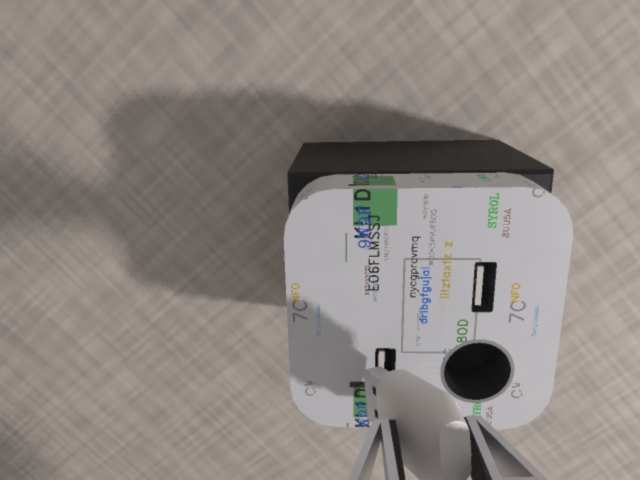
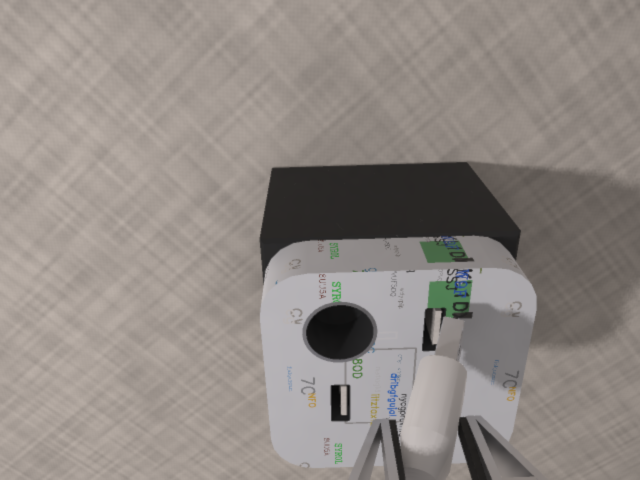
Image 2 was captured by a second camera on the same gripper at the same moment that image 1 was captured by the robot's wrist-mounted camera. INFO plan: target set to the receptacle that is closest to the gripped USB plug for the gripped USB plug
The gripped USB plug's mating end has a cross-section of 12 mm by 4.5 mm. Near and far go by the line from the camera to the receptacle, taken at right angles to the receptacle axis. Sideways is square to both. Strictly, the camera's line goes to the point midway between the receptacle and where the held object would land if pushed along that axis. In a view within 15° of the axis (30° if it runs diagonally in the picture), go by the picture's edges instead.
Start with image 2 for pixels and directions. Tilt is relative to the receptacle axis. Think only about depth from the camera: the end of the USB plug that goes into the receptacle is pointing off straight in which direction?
Toward the camera
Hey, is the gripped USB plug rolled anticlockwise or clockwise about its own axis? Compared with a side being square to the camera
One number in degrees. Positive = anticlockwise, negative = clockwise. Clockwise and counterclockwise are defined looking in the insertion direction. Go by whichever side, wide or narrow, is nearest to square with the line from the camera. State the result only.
4
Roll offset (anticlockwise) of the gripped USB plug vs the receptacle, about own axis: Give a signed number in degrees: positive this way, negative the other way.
2
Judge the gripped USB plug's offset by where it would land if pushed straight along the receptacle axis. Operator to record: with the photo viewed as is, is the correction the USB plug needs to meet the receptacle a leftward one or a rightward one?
Leftward
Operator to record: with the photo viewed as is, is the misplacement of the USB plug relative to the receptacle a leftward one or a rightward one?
Rightward
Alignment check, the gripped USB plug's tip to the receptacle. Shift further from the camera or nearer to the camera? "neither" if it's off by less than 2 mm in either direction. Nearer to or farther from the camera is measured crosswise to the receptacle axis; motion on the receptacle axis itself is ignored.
neither
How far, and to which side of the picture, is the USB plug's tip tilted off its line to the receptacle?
26° to the right
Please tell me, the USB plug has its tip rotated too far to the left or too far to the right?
Too far to the right.
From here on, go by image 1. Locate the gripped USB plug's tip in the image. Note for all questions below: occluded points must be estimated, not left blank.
(374, 392)
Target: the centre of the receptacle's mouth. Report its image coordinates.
(385, 370)
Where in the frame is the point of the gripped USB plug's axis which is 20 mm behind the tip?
(415, 423)
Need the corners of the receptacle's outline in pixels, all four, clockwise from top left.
(375, 348), (396, 348), (394, 393), (374, 392)
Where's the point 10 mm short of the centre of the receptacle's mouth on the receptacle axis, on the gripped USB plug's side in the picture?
(388, 395)
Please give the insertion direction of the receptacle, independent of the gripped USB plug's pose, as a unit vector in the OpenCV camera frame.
[0.05, -0.32, 0.95]
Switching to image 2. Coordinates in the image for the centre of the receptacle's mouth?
(433, 330)
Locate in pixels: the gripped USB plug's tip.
(452, 335)
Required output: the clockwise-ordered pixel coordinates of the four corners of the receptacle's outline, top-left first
(425, 308), (446, 307), (442, 350), (421, 351)
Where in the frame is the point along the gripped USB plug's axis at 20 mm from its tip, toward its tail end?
(434, 413)
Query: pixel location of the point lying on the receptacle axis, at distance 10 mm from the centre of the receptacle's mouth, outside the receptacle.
(443, 358)
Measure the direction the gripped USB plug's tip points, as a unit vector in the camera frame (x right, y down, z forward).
[0.34, -0.65, 0.68]
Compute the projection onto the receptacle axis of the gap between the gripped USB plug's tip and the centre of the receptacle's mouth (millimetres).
5
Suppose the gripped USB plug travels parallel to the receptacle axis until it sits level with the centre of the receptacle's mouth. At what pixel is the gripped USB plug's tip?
(447, 320)
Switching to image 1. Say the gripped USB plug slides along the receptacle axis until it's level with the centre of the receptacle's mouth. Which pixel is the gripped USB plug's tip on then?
(373, 379)
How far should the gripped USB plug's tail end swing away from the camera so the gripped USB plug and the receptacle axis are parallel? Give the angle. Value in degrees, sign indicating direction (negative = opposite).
14
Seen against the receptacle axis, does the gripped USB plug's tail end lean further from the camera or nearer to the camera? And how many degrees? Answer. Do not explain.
14° nearer
